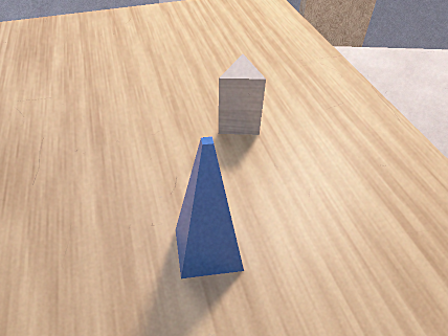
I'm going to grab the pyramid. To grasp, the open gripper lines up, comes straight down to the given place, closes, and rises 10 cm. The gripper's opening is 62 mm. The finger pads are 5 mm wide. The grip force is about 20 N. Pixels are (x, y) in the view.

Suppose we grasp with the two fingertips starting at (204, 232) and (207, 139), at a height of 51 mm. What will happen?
It's held firmly, and lifts cleanly.
